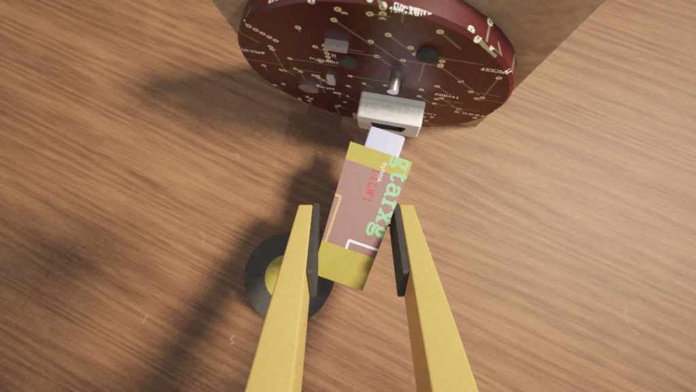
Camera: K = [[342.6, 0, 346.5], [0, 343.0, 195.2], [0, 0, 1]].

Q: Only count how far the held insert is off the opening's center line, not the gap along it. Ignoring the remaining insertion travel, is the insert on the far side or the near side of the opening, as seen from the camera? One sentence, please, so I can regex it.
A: It is on the near side.
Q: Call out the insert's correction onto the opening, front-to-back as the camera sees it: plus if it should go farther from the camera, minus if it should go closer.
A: +4 mm
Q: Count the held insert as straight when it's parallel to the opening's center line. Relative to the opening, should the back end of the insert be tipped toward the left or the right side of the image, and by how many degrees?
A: Toward the right side, 7 degrees
